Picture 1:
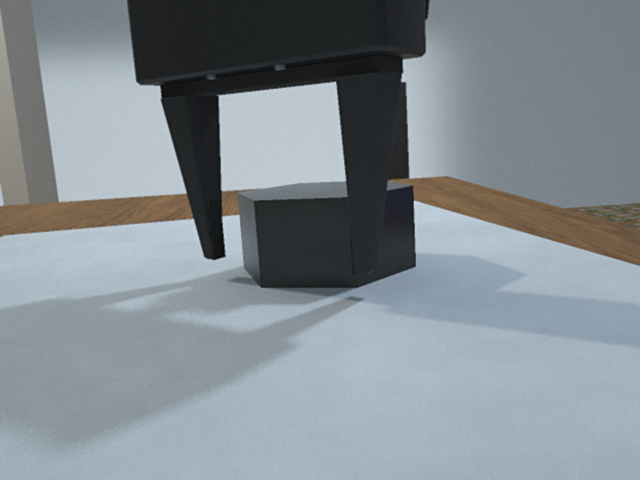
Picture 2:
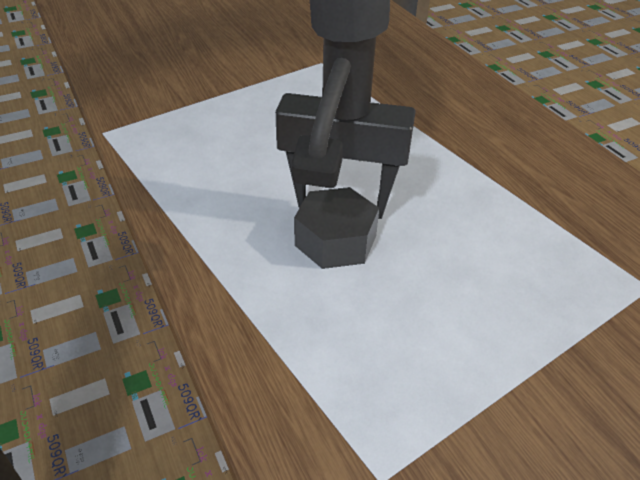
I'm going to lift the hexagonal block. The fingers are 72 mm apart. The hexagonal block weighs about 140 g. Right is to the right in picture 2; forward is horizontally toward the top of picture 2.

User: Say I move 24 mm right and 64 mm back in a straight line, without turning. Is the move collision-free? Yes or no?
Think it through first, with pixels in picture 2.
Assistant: Path of the gripper's tip: (340, 211) to (368, 256)
Height above the table: 9 mm to 9 mm
After 10 mm, a finger hits the hexagonal block at (307, 194).
Answer: No
